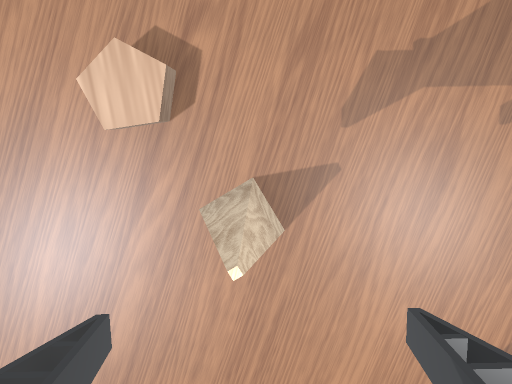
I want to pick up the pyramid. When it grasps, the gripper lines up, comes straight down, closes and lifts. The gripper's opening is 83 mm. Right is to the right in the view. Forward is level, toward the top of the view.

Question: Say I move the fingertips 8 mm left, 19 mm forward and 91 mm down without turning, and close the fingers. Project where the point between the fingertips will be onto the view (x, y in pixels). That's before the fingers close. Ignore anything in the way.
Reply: [239, 201]

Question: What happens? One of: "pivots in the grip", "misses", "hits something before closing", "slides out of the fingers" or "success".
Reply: misses

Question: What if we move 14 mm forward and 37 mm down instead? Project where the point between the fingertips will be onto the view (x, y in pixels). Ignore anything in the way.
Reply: [257, 243]

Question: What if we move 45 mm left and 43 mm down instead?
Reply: [139, 273]

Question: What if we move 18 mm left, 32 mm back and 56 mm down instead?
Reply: [214, 335]

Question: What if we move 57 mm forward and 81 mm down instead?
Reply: [257, 120]

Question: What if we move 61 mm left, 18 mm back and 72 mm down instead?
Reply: [121, 288]
